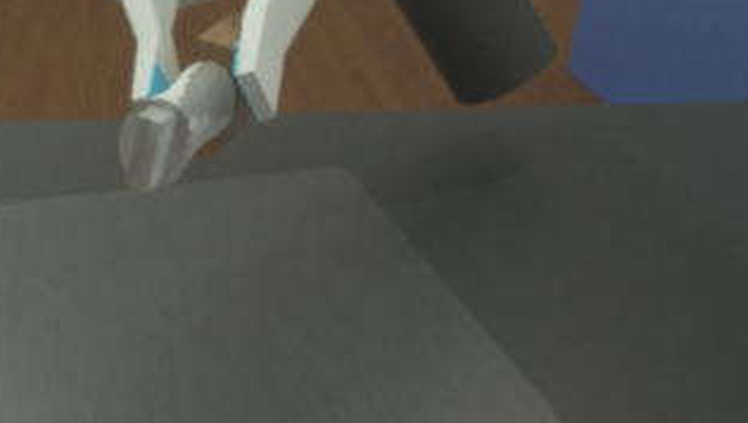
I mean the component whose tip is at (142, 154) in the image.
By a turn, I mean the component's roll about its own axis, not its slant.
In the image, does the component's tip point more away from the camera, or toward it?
Toward

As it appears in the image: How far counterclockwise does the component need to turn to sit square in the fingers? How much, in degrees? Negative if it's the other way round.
31

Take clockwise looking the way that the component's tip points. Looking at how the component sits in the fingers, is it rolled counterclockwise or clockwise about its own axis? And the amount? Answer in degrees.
31 degrees counterclockwise
